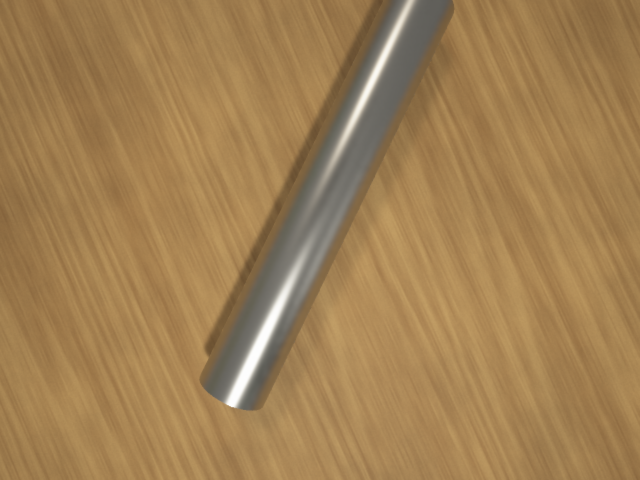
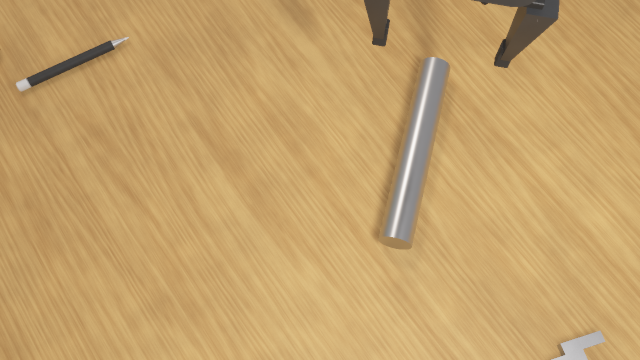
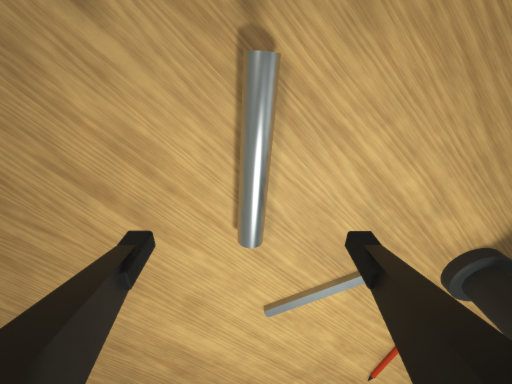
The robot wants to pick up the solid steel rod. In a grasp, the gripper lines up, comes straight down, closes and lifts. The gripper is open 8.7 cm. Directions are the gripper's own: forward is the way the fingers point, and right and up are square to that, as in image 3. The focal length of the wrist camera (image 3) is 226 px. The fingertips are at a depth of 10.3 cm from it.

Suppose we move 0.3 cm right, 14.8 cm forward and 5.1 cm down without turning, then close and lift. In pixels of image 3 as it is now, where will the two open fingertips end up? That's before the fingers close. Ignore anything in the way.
(215, 191) and (292, 191)

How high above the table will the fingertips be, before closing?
1.4 cm

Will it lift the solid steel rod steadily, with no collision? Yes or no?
No

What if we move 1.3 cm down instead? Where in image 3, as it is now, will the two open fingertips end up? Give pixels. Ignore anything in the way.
(160, 259) and (341, 259)

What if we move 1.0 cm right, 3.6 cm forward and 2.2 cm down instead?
(198, 229) and (334, 229)
